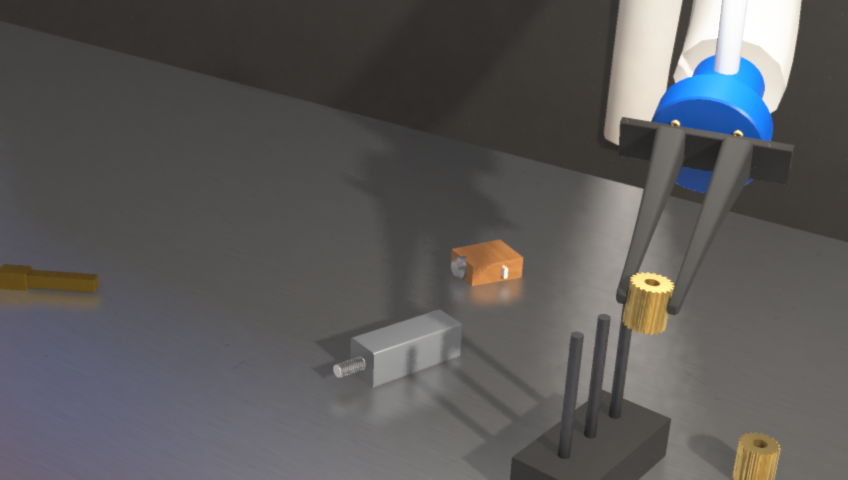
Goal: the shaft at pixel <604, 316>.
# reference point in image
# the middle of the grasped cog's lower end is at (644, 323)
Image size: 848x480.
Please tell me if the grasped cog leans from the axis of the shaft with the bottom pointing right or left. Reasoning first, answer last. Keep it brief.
Bottom at (644, 323)
20 mm back along its center line: (651, 287)
If it were straight, that would be at (649, 287)
The difference has a component of 2.2 px right
At about 2.13 px/mm, that's 2.2 / 2.13 = 1.0 mm
Its rear end leans asin(1.0 / 20) = 3° that way, so its bottom points left
So: Left
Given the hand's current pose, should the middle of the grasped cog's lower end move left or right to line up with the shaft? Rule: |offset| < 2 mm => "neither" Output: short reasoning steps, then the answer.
Bottom at (644, 323), shaft at (604, 316)
Gap along the axis ≈ 0.7 mm
Pushed straight on, it lands at (643, 325)
Its miss has a component of 40.2 px right
Scale that way ≈ 2.08 px/mm
Offset = 40.2 / 2.08 = 19.3 mm
So: Left
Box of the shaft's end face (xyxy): [597, 313, 610, 320]
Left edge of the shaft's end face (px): (597, 316)
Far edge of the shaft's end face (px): (604, 314)
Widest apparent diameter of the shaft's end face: 13 px
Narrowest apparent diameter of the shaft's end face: 6 px
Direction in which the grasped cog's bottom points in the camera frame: [-0.09, 0.90, 0.43]
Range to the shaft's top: 58.8 cm
